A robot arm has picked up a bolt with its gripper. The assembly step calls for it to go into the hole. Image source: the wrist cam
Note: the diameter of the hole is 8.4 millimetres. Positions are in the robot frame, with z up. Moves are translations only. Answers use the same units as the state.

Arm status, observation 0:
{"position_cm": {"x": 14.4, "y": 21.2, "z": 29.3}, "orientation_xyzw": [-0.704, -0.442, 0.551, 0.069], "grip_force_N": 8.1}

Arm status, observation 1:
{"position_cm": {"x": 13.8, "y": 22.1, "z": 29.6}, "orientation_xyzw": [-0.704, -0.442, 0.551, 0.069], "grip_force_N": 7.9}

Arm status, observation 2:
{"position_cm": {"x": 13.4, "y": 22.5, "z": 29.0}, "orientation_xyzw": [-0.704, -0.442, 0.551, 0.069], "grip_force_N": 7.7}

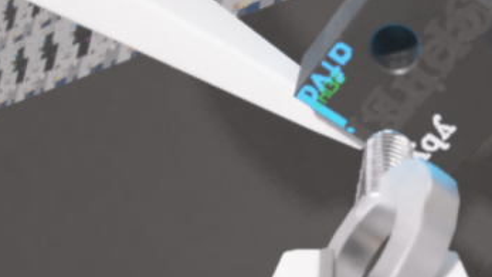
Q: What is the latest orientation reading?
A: [-0.704, -0.442, 0.551, 0.069]

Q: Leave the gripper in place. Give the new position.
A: {"x": 13.4, "y": 22.5, "z": 29.0}
